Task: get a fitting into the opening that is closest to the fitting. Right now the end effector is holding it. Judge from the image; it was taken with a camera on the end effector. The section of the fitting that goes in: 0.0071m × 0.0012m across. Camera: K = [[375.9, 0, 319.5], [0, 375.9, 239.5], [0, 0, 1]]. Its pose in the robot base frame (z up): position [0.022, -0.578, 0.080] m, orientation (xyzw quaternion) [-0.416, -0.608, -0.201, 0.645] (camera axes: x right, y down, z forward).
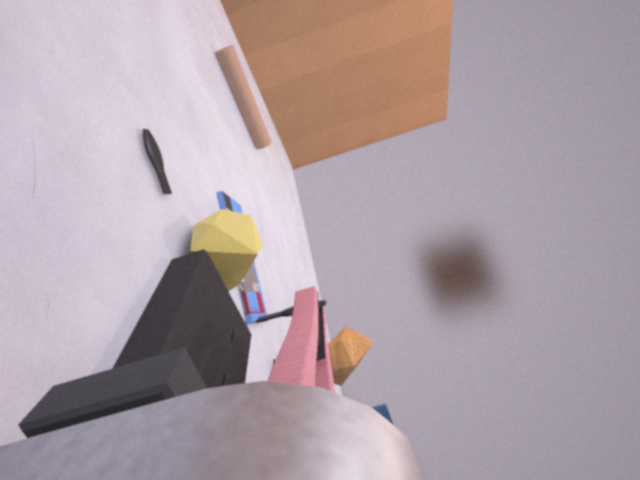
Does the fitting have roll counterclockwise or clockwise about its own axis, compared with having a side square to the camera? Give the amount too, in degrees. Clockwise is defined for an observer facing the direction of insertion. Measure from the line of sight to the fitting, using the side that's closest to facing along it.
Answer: Can't tell exactly from this view: somewhere between 13.0° clockwise and 17.0° counterclockwise. I'd look again from closer, or from another side.

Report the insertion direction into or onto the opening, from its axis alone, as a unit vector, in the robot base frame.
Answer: [0.00, 0.00, -1.00]

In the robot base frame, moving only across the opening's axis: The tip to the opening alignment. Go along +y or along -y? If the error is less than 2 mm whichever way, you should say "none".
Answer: none

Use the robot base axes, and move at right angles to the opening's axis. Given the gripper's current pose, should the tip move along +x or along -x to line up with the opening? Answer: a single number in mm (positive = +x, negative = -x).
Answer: 4.2

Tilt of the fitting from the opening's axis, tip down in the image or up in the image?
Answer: Up

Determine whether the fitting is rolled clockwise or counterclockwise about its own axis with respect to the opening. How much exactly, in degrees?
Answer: Hard to tell from this view: probably between 48.0° clockwise and 19.0° clockwise. I'd look again from closer, or from another side.

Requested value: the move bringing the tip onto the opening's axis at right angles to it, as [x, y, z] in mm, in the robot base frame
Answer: [4.2, 0.2, 0.0]

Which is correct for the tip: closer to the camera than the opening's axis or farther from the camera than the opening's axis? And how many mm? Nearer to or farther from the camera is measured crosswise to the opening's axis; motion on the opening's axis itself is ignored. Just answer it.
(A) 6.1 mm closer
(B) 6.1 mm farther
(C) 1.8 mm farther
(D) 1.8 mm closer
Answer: C

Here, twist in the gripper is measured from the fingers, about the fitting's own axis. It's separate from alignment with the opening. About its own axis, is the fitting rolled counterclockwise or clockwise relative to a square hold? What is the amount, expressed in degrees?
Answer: Can't tell exactly from this view: somewhere between 39.0° clockwise and 10.0° clockwise. I'd look again from closer, or from another side.

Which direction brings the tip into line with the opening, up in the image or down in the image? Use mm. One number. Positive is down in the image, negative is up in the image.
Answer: 3.8

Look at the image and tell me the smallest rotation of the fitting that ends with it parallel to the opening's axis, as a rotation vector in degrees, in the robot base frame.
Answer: [-1, -3, 0]
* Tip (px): (257, 319)
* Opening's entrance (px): (232, 336)
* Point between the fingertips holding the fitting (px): (310, 301)
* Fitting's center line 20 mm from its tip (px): (300, 309)
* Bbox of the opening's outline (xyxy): [231, 329, 234, 343]
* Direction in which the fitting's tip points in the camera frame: [-0.95, 0.27, 0.14]
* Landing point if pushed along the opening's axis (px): (232, 327)
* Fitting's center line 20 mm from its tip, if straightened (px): (300, 307)
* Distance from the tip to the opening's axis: 4.2 mm
